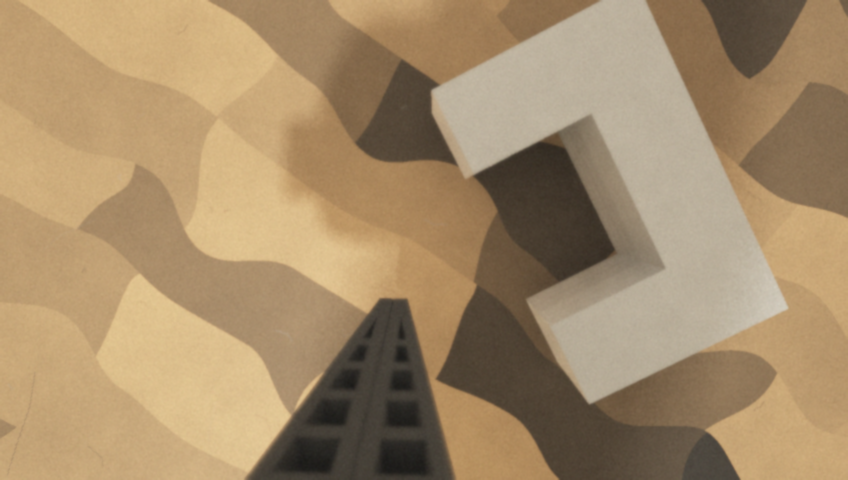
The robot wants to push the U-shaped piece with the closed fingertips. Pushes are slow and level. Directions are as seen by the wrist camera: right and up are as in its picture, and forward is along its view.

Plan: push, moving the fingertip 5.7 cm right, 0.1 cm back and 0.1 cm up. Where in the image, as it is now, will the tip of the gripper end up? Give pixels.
[610, 310]

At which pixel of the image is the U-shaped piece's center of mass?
[605, 192]

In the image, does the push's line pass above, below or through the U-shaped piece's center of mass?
Below it

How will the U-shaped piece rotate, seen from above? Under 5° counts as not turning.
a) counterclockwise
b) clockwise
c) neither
a

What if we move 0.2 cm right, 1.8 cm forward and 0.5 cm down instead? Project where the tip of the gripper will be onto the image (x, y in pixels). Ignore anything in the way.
[403, 322]

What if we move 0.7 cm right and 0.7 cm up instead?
[421, 286]

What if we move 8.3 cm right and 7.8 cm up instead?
[705, 23]
